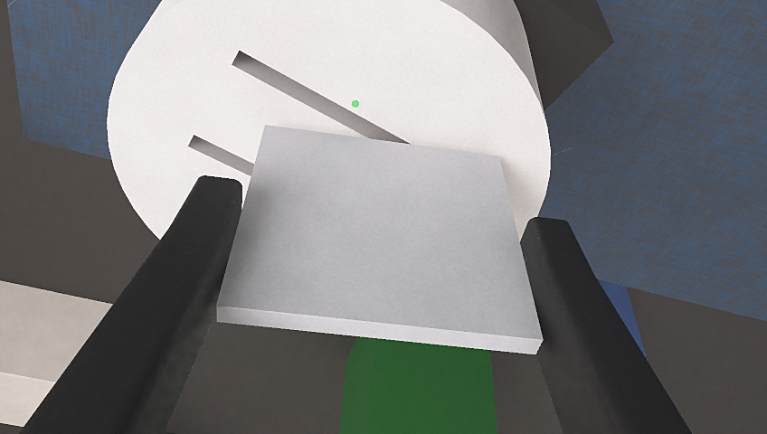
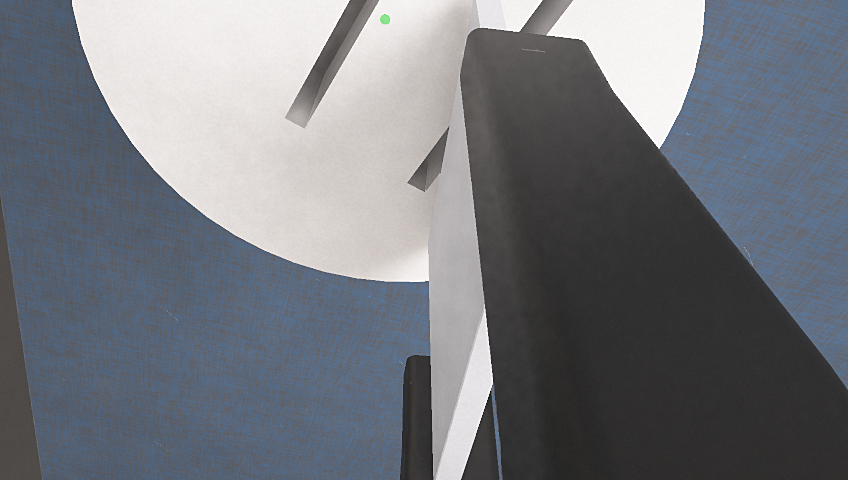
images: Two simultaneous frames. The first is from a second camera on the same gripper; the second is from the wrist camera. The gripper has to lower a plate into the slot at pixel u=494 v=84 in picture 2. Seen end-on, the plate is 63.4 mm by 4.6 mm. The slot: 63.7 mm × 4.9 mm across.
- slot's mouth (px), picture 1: [345, 117]
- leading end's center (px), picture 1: [382, 147]
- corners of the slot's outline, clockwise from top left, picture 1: [239, 50], [447, 164], [437, 175], [231, 64]
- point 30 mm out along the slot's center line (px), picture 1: [333, 192]
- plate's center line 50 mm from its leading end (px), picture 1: [382, 279]
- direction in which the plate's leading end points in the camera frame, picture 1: [0.00, -0.64, 0.77]
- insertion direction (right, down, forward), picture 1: [0.05, -0.69, 0.72]
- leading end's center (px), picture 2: [458, 134]
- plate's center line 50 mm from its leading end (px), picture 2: [473, 308]
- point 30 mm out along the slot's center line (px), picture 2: [496, 165]
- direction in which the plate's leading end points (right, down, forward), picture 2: [-0.01, -0.68, 0.73]
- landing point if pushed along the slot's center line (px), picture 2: [459, 126]
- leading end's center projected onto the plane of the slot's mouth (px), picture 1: [383, 139]
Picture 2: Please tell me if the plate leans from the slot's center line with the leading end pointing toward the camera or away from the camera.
toward
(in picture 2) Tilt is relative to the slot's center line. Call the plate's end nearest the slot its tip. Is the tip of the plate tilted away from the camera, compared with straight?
No
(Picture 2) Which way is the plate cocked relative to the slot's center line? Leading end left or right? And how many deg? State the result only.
left, 4 degrees
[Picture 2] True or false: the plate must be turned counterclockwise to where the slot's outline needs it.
False
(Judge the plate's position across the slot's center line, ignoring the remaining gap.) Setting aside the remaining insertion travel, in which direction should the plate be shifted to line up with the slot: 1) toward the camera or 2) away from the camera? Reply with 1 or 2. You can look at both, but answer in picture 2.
1
